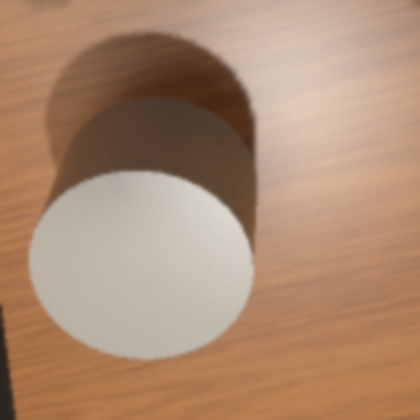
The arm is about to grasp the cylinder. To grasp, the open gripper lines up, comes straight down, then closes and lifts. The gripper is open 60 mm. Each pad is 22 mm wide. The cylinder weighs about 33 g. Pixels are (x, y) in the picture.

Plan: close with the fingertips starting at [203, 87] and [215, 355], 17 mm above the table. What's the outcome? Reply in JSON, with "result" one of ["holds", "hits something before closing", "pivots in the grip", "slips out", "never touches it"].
{"result": "holds"}
